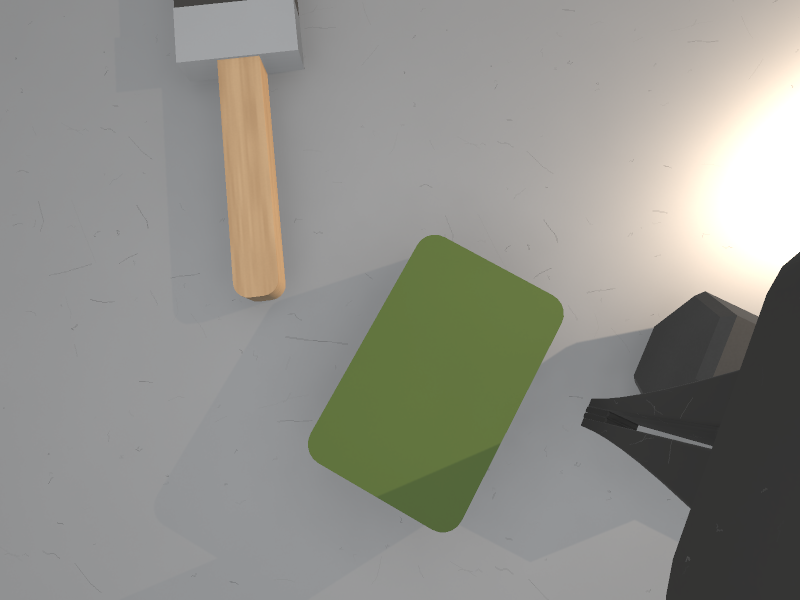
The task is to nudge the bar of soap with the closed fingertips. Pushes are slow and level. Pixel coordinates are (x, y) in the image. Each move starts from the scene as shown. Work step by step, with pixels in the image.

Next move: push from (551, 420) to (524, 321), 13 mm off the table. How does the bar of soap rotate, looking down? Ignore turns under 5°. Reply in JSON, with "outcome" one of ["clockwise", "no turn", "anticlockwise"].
Center of mass: (435, 375)
Looking along the push, its line passes 39 mm right of the center of mass.
Pushing on the right turns it counterclockwise.
Answer: {"outcome": "anticlockwise"}

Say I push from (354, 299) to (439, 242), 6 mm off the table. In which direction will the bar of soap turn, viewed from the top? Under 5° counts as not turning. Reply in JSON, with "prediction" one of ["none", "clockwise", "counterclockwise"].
Center of mass: (435, 375)
Looking along the push, its line passes 43 mm left of the center of mass.
Pushing on the left turns it clockwise.
Answer: {"prediction": "clockwise"}
